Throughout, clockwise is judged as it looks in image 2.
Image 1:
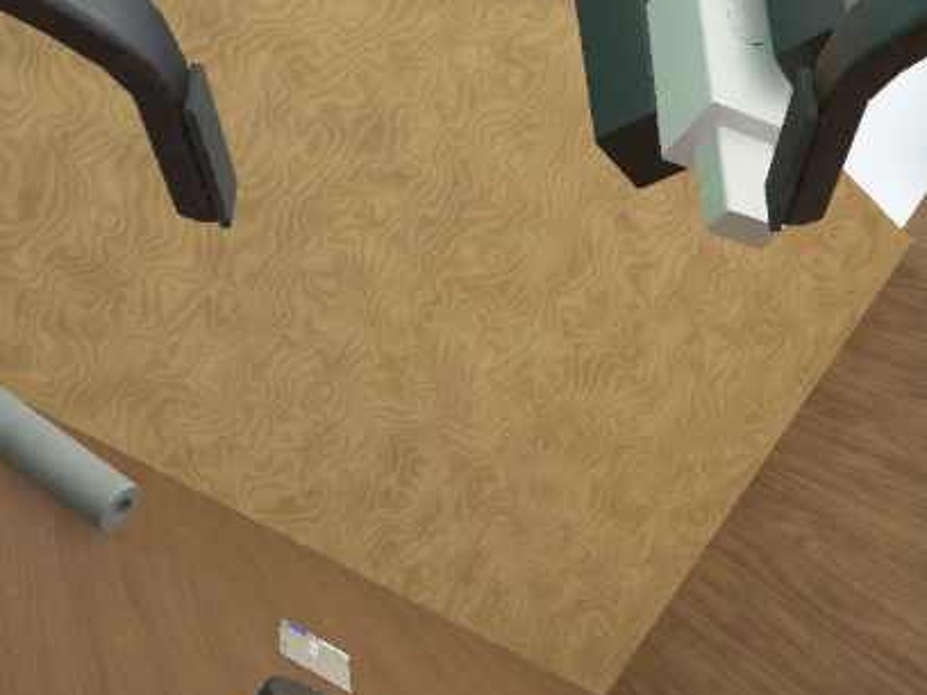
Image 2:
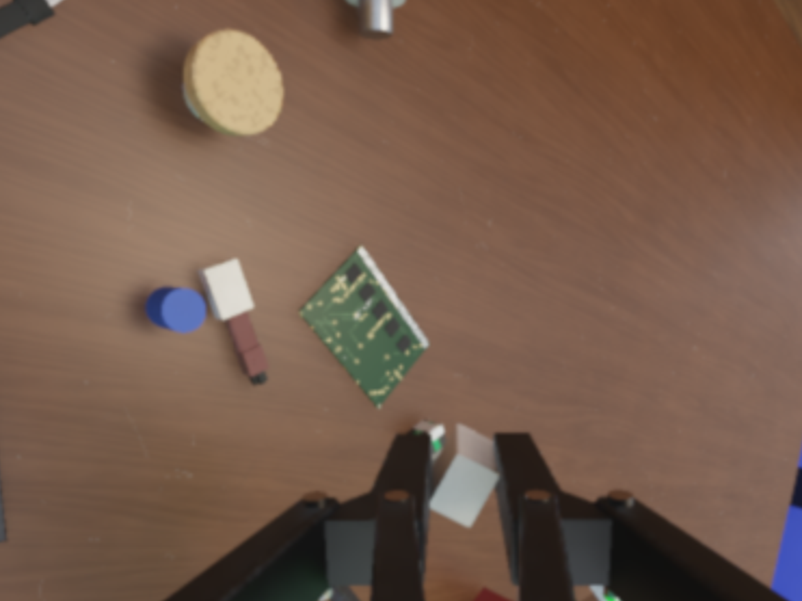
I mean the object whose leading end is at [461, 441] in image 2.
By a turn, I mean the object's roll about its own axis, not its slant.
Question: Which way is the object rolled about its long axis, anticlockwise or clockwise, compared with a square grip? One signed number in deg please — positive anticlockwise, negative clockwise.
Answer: -28.4
